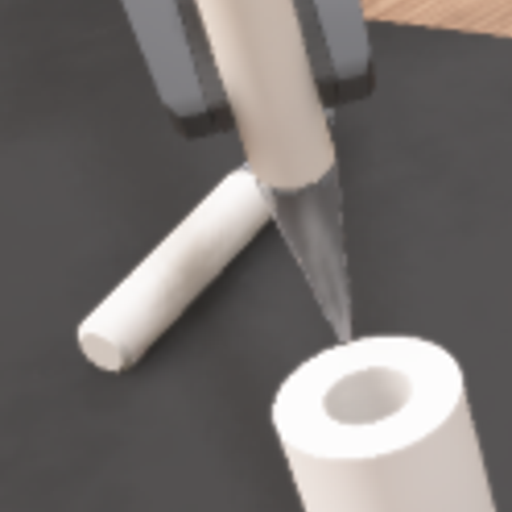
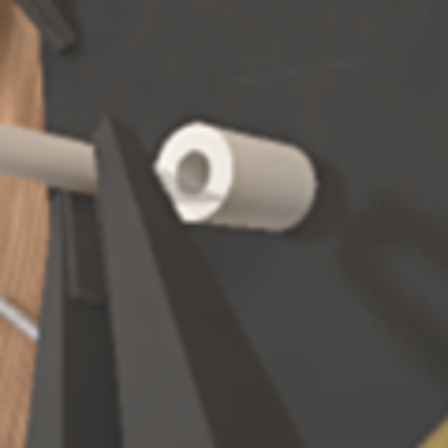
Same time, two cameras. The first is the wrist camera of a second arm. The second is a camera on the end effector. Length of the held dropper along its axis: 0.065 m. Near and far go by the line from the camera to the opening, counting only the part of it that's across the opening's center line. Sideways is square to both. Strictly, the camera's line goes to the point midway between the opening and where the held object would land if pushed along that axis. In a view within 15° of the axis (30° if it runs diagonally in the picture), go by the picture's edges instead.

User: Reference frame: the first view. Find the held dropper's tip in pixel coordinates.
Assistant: (346, 336)
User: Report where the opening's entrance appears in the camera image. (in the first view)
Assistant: (367, 395)
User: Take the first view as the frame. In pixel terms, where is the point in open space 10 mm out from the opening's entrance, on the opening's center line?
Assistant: (346, 323)
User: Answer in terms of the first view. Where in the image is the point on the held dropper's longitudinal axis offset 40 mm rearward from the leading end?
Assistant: (254, 34)
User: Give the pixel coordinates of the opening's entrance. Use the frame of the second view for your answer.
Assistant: (193, 172)
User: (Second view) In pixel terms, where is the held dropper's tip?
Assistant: (217, 198)
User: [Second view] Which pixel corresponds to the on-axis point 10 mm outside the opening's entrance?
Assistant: (163, 167)
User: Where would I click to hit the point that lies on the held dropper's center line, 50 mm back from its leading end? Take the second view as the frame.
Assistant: (27, 155)
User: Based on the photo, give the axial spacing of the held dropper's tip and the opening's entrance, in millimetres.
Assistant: 1.3 mm
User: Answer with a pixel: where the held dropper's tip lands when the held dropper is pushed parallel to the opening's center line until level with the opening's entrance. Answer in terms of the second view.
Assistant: (221, 198)
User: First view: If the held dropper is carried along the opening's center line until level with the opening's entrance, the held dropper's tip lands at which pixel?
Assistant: (348, 346)
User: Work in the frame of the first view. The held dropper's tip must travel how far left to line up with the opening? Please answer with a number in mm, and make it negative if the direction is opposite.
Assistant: -0.4
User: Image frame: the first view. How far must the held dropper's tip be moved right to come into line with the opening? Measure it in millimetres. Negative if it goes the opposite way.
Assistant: 0.4
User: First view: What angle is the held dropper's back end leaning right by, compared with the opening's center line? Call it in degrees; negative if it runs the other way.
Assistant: 0
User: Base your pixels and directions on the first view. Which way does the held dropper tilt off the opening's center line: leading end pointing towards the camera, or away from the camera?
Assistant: Away
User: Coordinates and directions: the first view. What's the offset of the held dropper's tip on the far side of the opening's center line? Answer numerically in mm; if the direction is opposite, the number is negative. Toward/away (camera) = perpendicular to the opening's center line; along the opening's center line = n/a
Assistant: 9.9
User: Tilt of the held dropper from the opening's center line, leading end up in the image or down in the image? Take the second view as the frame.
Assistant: Down
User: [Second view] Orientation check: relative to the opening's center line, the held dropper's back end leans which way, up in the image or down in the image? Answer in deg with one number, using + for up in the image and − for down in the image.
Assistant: 2
